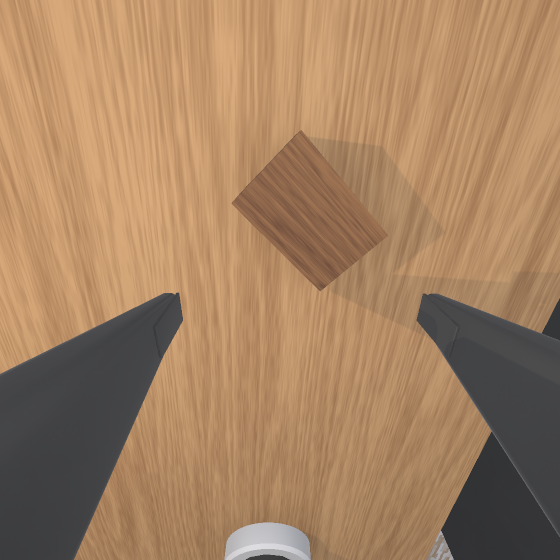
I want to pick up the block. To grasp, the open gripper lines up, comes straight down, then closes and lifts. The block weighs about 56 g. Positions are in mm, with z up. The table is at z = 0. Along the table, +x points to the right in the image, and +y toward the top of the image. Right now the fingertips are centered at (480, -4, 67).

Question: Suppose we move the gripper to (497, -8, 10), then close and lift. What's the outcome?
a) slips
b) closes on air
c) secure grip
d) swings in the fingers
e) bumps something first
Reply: a

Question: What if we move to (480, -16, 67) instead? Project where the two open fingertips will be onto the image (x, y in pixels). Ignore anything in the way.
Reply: (185, 331) and (413, 331)

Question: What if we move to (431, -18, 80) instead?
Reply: (39, 357) and (295, 356)

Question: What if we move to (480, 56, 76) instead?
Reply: (141, 133) and (475, 137)

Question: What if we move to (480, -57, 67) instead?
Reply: (197, 405) and (397, 405)
